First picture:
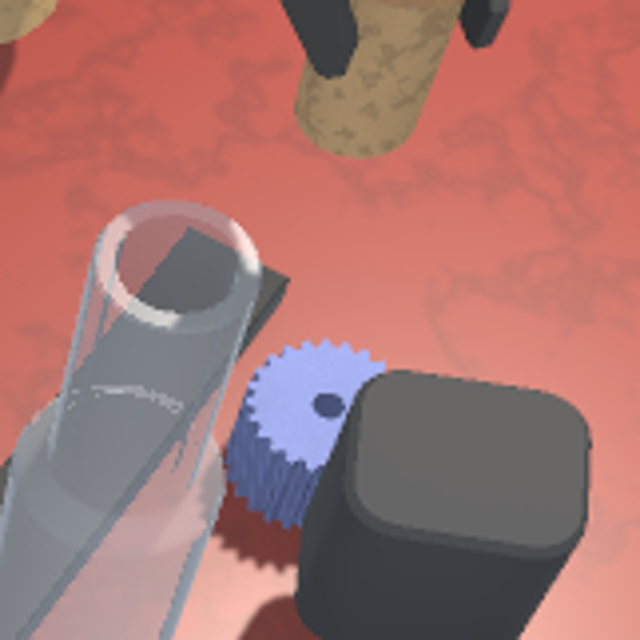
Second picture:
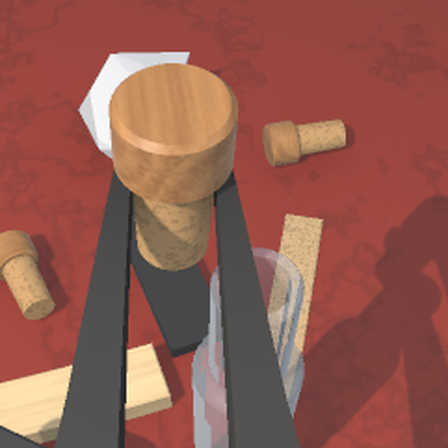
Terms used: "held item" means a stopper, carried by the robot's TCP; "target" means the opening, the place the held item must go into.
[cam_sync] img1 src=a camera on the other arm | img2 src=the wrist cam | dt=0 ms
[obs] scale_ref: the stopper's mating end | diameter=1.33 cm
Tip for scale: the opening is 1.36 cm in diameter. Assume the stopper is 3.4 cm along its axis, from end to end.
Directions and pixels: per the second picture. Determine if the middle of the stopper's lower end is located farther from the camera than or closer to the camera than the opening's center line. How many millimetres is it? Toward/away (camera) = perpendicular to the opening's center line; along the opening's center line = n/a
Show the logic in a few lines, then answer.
The second picture: bottom at (172, 240), opening at (257, 285)
The first picture: bottom at (355, 110), opening at (177, 263)
Let g be the gap along the axis, d the offset away from the second picture's camera, and s the offset to the right in the second picture
s ≈ -15.8 mm
In the second picture it looks 6.3 mm out along the axis: 0.52 g + 0.85 d + 0.09 s = 6.3
In the first picture it looks 18.4 mm out along the axis: 0.67 g - 0.67 d - 0.33 s = 18.4
Solving: g = 17.8 mm, d = -1.8 mm
So: closer, 1.8 mm
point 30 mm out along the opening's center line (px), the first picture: (236, 54)
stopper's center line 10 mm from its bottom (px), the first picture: (379, 36)
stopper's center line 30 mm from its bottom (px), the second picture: (173, 122)
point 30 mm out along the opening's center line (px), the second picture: (267, 190)
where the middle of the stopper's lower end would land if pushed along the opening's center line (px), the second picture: (176, 292)
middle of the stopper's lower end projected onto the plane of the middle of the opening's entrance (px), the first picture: (313, 230)
